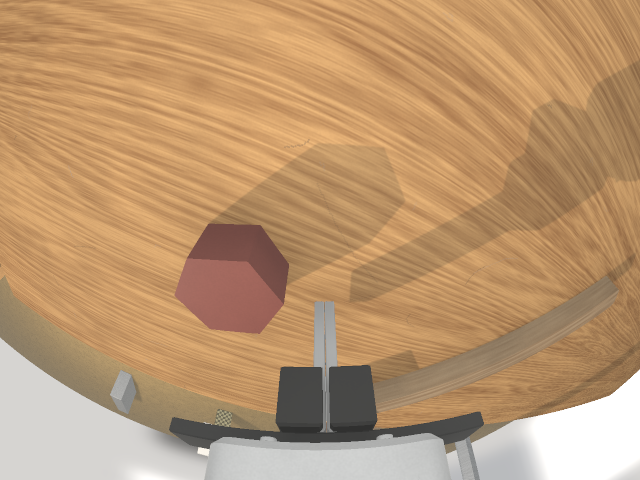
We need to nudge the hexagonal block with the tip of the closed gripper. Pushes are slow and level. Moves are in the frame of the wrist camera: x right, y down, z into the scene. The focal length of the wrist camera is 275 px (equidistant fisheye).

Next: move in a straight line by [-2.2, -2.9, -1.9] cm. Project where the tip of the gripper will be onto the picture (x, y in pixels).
[270, 256]

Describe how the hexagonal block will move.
It slides, and turns counterclockwise by about 30° (seen from above).
